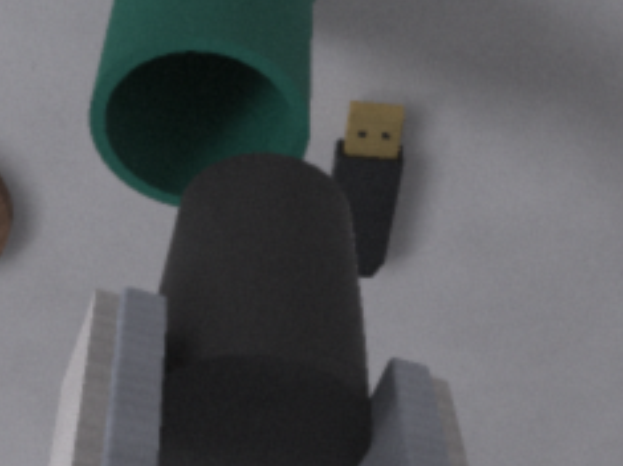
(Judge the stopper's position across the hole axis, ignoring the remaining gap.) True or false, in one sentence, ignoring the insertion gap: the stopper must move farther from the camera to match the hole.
False, it must not move farther from the camera.

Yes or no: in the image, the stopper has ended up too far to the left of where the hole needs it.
No

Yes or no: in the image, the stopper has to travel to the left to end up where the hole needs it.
Yes

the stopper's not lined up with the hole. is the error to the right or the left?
to the right
